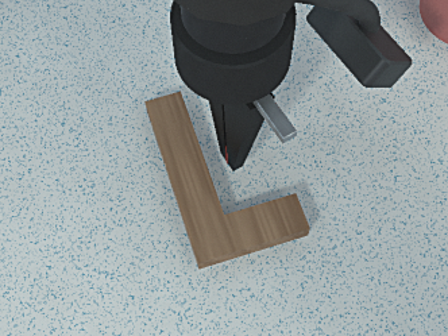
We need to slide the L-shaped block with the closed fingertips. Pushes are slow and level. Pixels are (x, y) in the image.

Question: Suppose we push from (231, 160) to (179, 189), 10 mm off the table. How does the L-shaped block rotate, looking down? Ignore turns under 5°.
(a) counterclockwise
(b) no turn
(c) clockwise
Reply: a

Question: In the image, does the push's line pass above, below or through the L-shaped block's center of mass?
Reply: Above it

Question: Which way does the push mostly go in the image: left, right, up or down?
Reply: left
